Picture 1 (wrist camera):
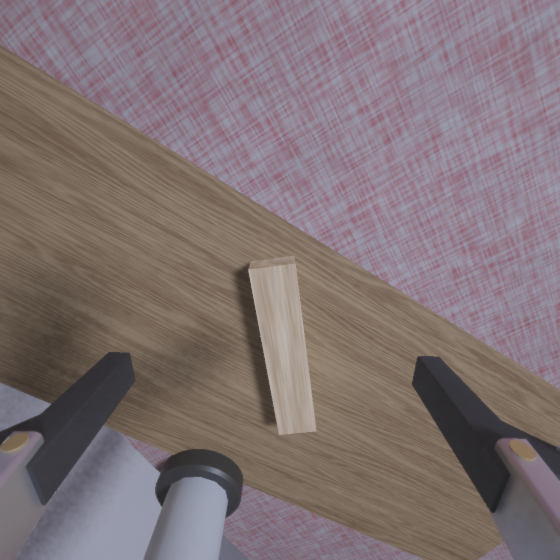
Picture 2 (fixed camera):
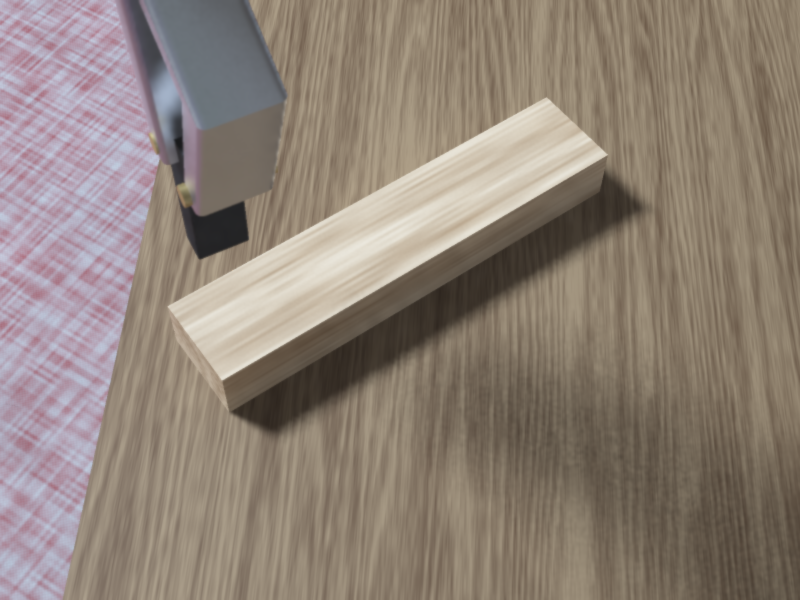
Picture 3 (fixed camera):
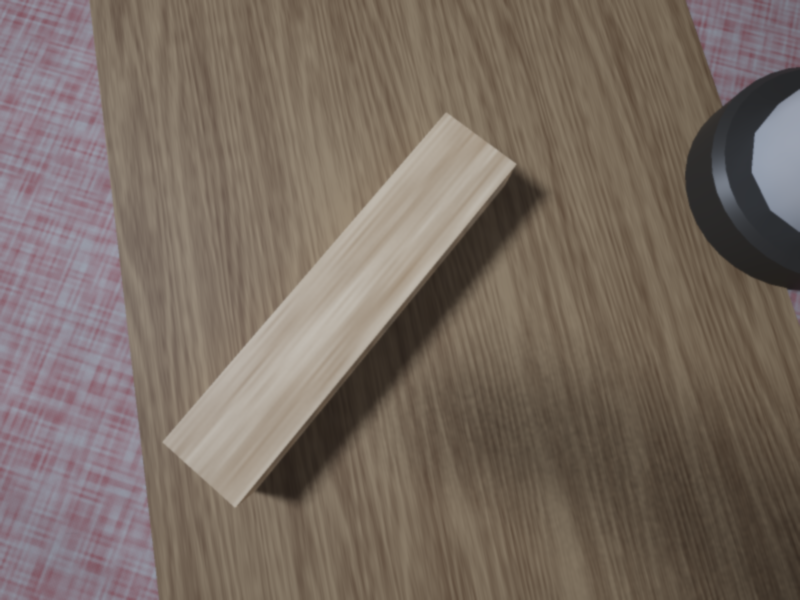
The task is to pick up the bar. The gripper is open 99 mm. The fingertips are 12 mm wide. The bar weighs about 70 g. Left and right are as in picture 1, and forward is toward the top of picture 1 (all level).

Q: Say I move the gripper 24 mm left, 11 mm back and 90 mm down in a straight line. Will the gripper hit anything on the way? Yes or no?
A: No
